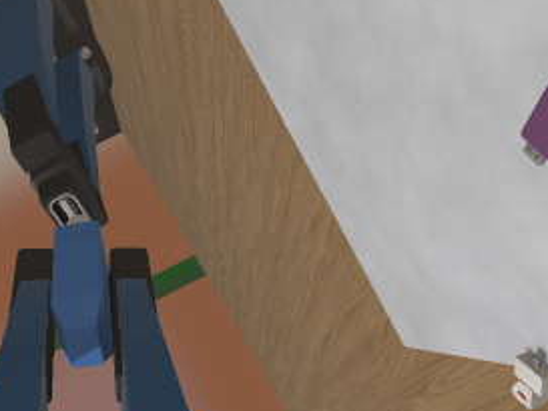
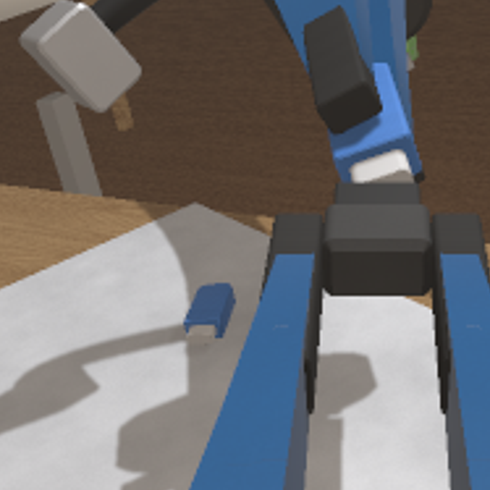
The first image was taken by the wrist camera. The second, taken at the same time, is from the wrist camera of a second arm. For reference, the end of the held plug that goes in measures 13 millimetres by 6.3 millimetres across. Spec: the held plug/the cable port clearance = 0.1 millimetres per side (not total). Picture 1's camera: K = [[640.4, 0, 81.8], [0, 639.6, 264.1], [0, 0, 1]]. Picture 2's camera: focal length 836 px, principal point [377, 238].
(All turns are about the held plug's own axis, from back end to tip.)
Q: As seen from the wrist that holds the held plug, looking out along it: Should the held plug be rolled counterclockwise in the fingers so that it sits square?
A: No

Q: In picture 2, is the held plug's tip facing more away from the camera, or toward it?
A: Toward

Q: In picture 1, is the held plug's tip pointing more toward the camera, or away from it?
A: Away
